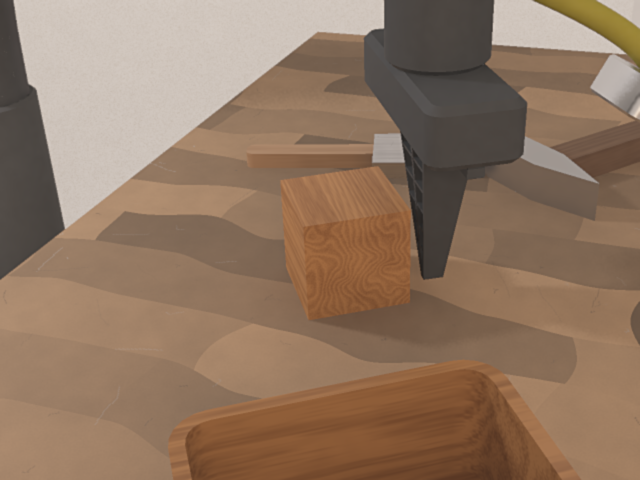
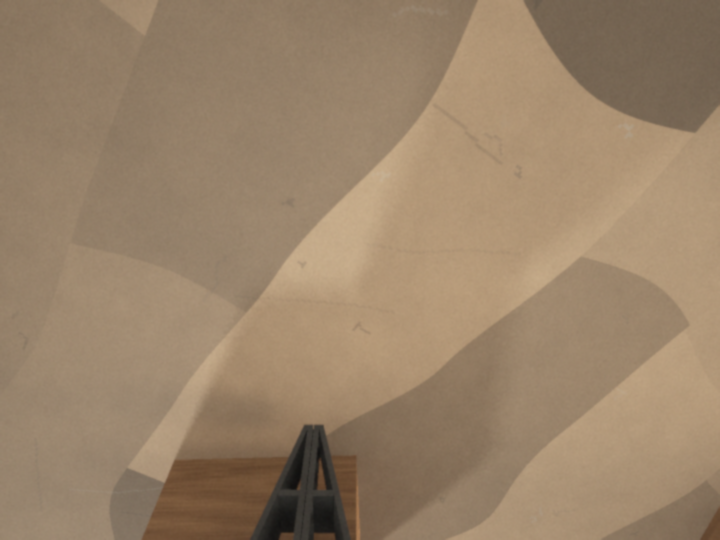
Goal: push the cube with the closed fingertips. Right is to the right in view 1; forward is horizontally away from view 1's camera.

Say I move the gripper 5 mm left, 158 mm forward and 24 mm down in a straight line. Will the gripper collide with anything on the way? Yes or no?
Yes
